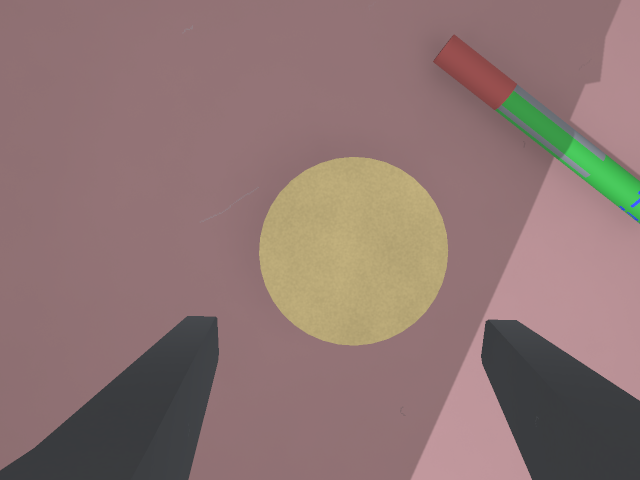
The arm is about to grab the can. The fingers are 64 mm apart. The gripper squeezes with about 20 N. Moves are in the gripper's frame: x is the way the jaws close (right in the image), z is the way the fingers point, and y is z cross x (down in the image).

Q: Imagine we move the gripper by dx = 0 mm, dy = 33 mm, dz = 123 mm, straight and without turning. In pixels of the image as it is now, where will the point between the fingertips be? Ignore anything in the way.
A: (331, 271)

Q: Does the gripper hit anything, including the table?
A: No.

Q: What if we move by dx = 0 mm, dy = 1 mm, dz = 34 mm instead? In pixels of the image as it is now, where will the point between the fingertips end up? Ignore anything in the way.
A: (343, 284)

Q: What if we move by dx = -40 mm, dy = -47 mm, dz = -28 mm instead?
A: (131, 163)

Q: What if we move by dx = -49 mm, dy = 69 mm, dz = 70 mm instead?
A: (213, 402)

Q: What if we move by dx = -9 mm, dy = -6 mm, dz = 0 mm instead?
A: (313, 315)

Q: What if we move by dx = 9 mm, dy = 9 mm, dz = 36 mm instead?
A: (371, 306)

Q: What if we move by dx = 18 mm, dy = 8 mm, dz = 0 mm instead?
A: (421, 368)

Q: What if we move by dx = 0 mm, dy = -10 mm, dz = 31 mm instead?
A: (345, 254)
